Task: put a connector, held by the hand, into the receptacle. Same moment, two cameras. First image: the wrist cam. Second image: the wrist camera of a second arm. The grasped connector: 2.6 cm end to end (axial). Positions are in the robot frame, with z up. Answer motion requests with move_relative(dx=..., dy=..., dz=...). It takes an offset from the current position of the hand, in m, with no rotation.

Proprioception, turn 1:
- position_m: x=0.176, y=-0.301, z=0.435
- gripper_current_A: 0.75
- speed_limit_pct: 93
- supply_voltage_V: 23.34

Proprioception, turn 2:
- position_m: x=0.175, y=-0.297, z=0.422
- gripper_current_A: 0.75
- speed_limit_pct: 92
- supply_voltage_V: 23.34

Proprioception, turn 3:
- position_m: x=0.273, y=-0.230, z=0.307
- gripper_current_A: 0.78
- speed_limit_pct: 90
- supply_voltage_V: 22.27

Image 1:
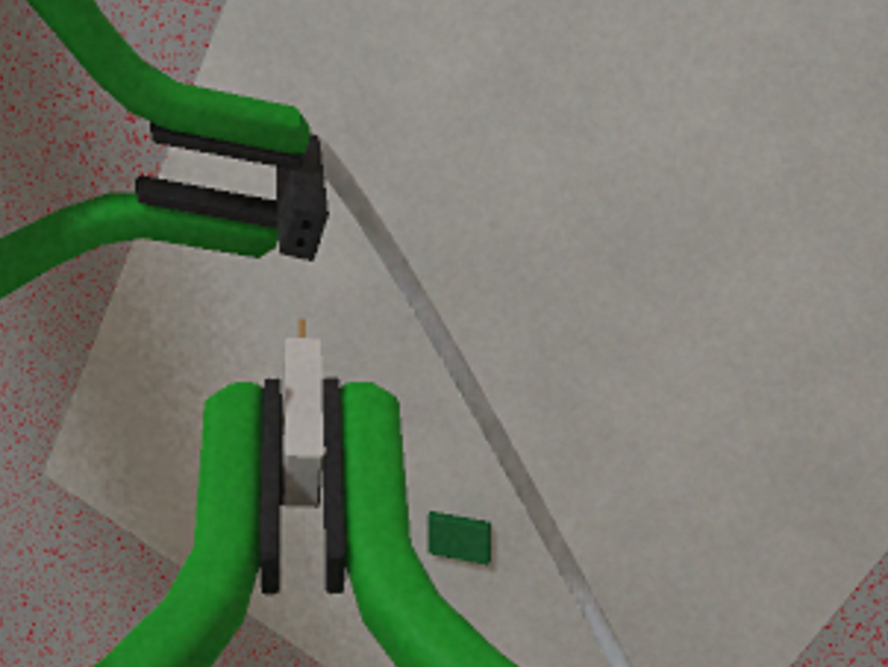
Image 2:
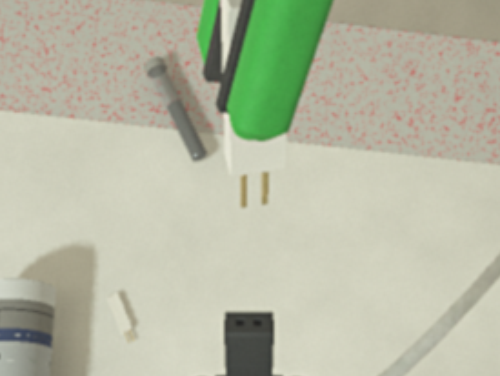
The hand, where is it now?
x=0.273, y=-0.230, z=0.307
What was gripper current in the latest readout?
0.78 A
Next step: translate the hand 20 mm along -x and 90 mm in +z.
move_relative(dx=-0.020, dy=0.000, dz=0.090)
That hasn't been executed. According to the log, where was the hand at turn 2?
x=0.175, y=-0.297, z=0.422
